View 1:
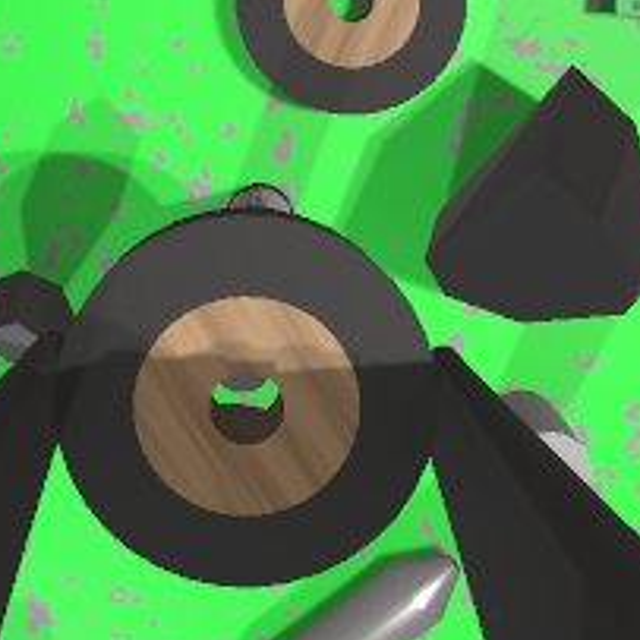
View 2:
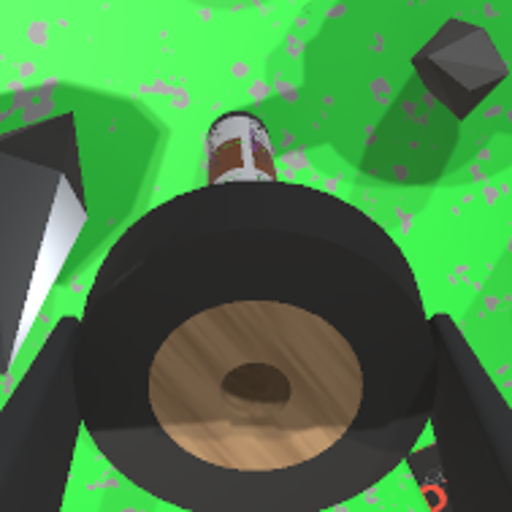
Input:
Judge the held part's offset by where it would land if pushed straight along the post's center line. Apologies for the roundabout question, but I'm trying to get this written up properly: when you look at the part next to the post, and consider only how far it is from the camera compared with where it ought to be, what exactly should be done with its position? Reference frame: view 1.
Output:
Move it closer to the camera
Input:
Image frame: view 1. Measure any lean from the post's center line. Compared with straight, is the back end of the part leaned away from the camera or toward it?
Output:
Toward the camera
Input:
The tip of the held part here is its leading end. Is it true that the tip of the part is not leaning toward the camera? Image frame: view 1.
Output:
Yes
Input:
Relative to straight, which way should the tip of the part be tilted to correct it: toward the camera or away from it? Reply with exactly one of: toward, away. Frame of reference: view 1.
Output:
toward
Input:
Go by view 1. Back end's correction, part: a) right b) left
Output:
b
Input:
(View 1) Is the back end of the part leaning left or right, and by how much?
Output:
Right, 1.9°
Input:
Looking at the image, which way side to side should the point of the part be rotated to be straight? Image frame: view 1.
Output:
Right
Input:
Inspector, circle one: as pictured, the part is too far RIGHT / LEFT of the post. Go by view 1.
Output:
Right
